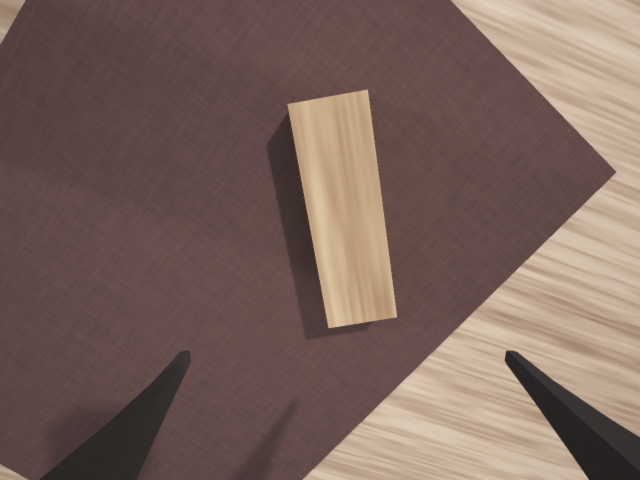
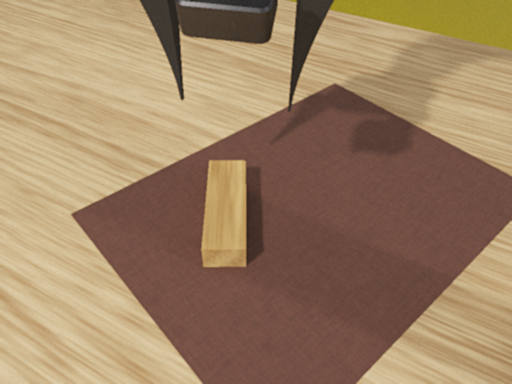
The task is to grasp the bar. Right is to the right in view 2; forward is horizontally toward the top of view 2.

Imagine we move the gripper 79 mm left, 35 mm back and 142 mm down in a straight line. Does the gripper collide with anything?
Yes
